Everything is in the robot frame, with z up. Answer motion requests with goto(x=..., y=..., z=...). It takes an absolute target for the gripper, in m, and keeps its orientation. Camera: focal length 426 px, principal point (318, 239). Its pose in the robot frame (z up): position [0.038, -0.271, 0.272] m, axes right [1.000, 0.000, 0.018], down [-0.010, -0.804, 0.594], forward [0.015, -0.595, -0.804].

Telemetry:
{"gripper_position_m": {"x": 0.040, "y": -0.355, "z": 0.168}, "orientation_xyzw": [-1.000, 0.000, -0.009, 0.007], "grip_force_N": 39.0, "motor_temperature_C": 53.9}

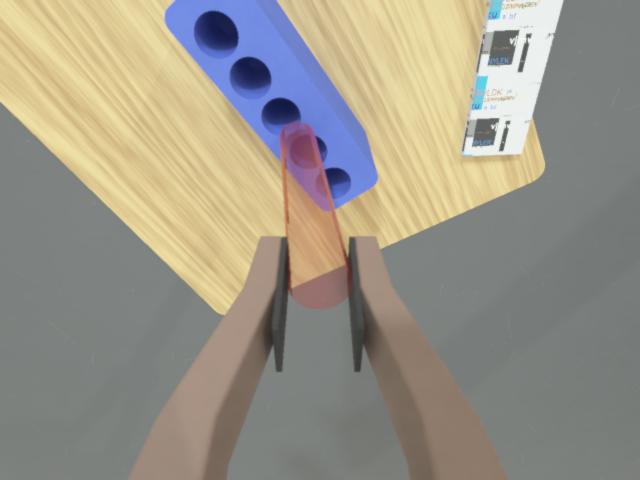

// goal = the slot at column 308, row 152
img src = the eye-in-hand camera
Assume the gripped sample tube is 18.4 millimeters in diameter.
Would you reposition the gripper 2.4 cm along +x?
goto(x=0.064, y=-0.355, z=0.168)
